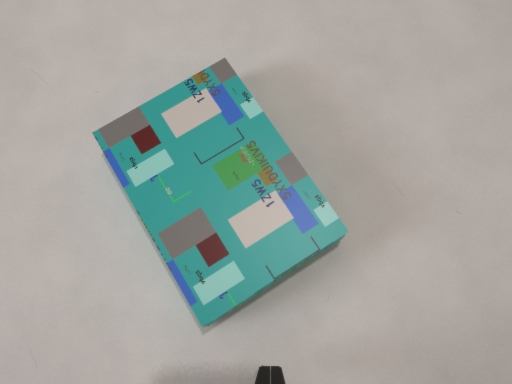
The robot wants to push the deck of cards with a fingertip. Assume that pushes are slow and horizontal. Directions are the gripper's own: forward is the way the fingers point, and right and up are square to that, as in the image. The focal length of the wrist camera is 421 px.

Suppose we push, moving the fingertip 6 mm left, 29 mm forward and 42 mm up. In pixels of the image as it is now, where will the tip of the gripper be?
[257, 235]

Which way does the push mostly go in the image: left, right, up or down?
up

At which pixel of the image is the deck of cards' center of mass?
[217, 186]

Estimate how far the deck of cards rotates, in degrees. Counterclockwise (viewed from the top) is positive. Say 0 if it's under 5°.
7
